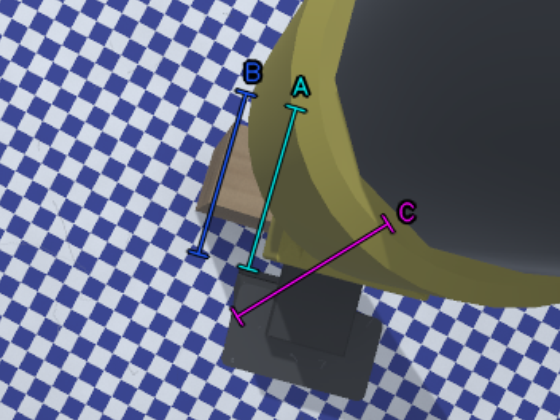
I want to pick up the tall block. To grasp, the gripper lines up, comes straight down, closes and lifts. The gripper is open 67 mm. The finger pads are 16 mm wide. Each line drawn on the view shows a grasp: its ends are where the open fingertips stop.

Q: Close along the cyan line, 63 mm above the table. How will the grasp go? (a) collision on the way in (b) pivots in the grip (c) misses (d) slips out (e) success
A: e
